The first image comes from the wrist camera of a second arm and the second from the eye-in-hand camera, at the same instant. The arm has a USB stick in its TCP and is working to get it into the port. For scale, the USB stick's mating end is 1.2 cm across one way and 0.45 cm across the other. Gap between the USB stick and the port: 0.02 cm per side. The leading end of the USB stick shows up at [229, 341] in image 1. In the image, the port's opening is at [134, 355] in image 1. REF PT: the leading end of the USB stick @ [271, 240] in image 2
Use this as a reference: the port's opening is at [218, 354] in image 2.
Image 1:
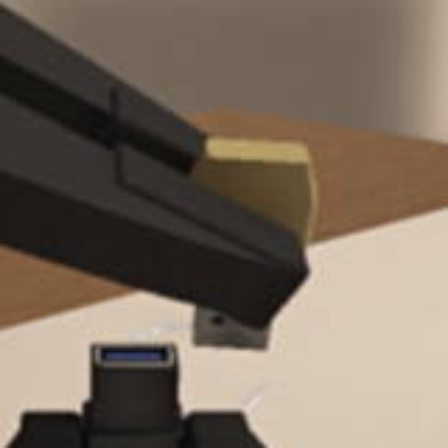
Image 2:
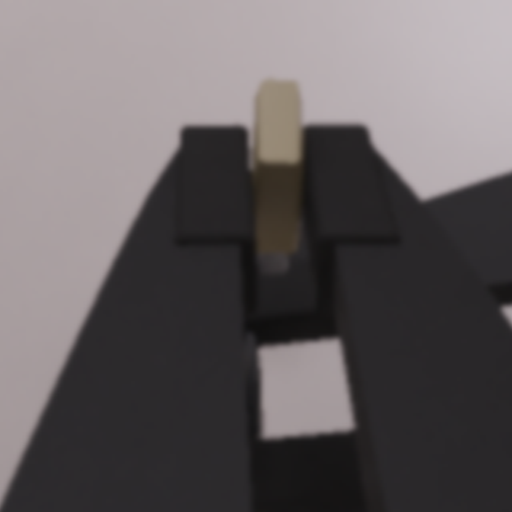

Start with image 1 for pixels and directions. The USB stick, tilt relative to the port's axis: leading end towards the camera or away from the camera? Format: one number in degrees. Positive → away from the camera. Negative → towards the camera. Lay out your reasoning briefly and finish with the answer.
Leading end at [229, 341]
30 mm back along its center line: [253, 180]
If it were straight, that would be at [241, 170]
The difference has a component of 8.0 px towards the camera
At about 2.68 px/mm, that's 8.0 / 2.68 = 3.0 mm
Its rear end leans asin(3.0 / 30) = 6° that way, so its leading end points away from the camera
So: 6
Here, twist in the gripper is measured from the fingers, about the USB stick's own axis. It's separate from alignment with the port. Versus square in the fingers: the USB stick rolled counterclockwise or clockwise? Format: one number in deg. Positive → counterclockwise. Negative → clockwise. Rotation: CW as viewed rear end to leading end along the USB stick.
-3
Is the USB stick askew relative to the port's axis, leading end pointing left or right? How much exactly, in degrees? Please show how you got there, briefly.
Leading end at [229, 341]
30 mm back along its center line: [253, 180]
If it were straight, that would be at [241, 170]
The difference has a component of 11.0 px right
At about 6.89 px/mm, that's 11.0 / 6.89 = 1.6 mm
Its rear end leans asin(1.6 / 30) = 3° that way, so its leading end points left
So: Left, 3°
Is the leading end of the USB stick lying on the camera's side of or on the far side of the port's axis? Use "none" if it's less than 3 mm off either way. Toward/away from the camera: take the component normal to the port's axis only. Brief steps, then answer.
Image 1: leading end at [229, 341], port at [134, 355]
Image 2: leading end at [271, 240], port at [218, 354]
Let g be the gap along the axis, d the offset away from image 1's camera, and s the offset to the right in image 1
s ≈ 15.7 mm
In image 1 it looks 2.8 mm out along the axis: 0.83 g + 0.56 d - 0.03 s = 2.8
In image 2 it looks 13.6 mm across the axis (right is positive): -0.93 d + 0.37 s = 13.6
Solving: g = 9.6 mm, d = -8.4 mm
So: Camera's side
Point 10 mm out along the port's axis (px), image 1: [135, 306]
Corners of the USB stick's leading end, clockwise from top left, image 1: [191, 329], [264, 334], [268, 352], [192, 347]
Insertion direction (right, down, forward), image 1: [0.01, 0.91, 0.41]
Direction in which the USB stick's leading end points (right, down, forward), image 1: [-0.03, 0.86, 0.50]
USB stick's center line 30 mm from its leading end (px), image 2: [278, 138]
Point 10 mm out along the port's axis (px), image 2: [211, 329]
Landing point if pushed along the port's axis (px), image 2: [275, 266]
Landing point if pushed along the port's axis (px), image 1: [225, 390]
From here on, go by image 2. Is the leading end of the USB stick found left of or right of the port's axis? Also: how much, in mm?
Right, 12.6 mm
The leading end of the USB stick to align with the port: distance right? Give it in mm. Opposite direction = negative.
-12.6
